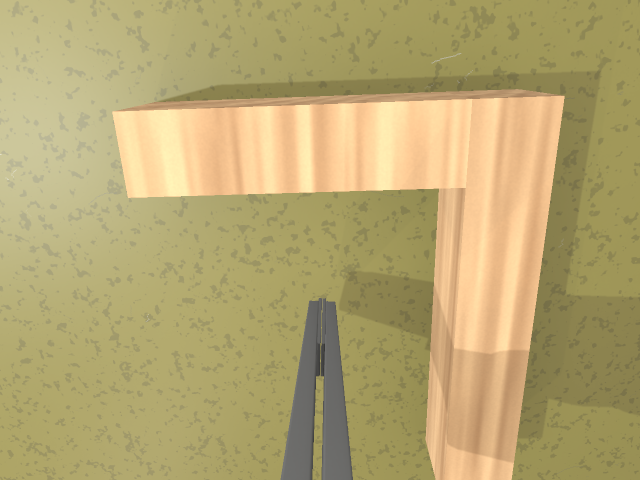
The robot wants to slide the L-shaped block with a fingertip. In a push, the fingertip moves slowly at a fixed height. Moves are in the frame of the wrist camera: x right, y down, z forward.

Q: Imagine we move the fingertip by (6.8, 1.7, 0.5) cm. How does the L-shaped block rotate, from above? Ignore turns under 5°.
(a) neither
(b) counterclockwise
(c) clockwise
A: b
